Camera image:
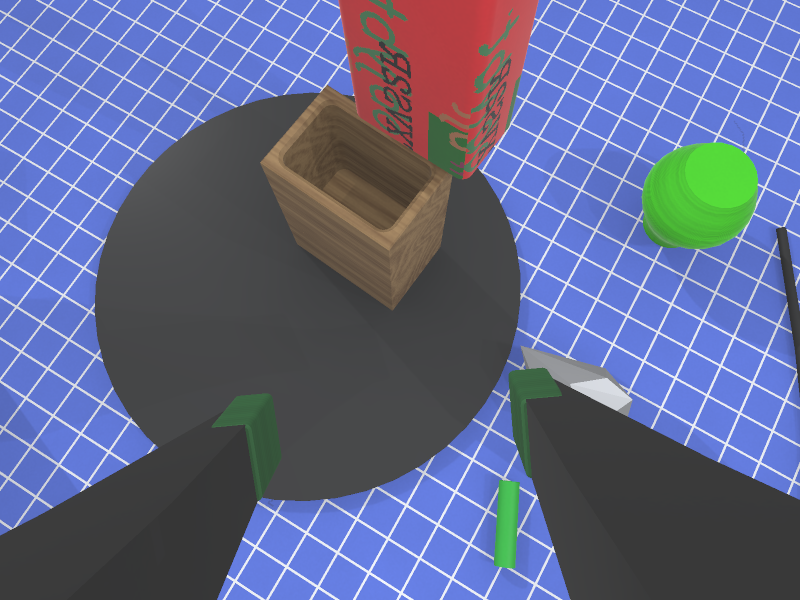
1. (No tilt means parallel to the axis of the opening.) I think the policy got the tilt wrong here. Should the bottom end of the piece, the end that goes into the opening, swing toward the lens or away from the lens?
away
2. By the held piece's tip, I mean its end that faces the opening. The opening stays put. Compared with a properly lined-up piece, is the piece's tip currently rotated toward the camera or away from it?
The tip is rotated 2° toward the camera.
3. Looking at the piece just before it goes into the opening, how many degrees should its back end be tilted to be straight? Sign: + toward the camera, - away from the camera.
+2°
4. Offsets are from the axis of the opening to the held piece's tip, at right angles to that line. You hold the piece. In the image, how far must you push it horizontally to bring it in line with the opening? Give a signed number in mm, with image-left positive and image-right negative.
+19.1 mm
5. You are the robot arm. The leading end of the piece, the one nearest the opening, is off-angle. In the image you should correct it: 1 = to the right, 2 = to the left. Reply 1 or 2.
2
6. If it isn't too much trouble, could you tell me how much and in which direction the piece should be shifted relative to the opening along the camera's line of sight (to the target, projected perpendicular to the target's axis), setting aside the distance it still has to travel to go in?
8.5 mm toward the camera
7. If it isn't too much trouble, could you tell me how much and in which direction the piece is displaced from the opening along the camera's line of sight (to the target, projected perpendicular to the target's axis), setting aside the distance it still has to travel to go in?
8.5 mm away from the camera
